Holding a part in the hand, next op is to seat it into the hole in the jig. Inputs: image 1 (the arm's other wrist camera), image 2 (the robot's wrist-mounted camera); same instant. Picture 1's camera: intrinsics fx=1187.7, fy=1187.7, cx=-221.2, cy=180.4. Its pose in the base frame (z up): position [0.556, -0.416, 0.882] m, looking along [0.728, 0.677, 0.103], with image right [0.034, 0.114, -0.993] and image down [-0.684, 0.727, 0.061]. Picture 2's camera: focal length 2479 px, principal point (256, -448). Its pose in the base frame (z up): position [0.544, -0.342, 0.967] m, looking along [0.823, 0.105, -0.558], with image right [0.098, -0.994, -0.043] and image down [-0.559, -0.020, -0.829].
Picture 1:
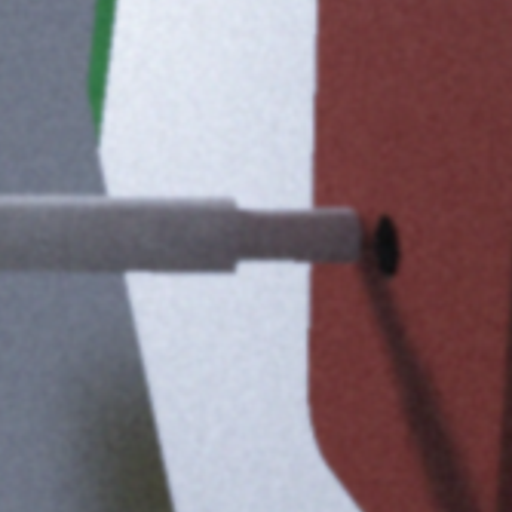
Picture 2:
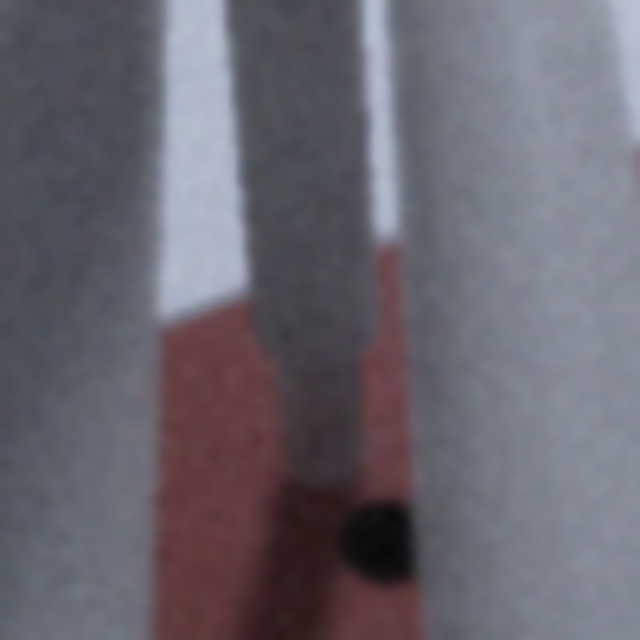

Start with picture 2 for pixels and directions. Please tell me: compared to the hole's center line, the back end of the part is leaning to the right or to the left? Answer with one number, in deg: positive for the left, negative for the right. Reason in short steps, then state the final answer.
Tip at (324, 455)
30 mm back along its center line: (296, 48)
If it were straight, that would be at (309, 96)
The difference has a component of 12.0 px to the left
At about 18.9 px/mm, that's 12.0 / 18.9 = 0.6 mm
Its back end leans asin(0.6 / 30) = 1° that way, so its tip points to the right
Answer: +1
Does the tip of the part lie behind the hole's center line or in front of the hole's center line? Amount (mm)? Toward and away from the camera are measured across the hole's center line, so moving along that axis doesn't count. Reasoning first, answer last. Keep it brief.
Picture 2: tip at (324, 455), hole at (387, 541)
Picture 1: tip at (353, 236), hole at (387, 246)
Let g be the gap along the axis, d the offset away from picture 2's camera, and s the offset to the right in picture 2
s ≈ -3.5 mm
In picture 2 it looks 4.7 mm out along the axis: 0.56 g + 0.83 d + 0.02 s = 4.7
In picture 1 it looks 2.7 mm out along the axis: 0.93 g + 0.26 d - 0.24 s = 2.7
Solving: g = 0.5 mm, d = 5.4 mm
Answer: 5.4 mm behind
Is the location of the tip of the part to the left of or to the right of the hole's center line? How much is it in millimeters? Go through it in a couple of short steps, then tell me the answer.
Tip at (324, 455), hole at (387, 541)
Gap along the axis ≈ 0.5 mm
Pushed straight in, it lands at (325, 460)
Its miss has a component of 59.9 px to the left
Scale that way ≈ 17.19 px/mm
Offset = 59.9 / 17.19 = 3.5 mm
Answer: 3.5 mm left
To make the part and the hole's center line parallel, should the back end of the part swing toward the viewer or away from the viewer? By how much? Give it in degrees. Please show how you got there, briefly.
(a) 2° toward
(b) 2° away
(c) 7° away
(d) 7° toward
Tip at (324, 455)
30 mm back along its center line: (296, 48)
If it were straight, that would be at (309, 96)
The difference has a component of 51.2 px away from the viewer
At about 13.85 px/mm, that's 51.2 / 13.85 = 3.7 mm
Its back end leans asin(3.7 / 30) = 7° that way, so its tip points toward the viewer
Answer: d
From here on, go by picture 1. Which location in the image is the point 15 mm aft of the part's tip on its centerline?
(184, 235)
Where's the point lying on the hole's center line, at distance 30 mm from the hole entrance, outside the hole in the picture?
(39, 264)
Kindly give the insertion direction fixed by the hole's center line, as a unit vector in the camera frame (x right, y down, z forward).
[0.99, -0.06, -0.10]
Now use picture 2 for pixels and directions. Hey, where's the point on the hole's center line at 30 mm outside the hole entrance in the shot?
(379, 181)
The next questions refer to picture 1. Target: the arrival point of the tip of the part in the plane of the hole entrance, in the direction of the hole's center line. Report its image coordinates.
(358, 236)
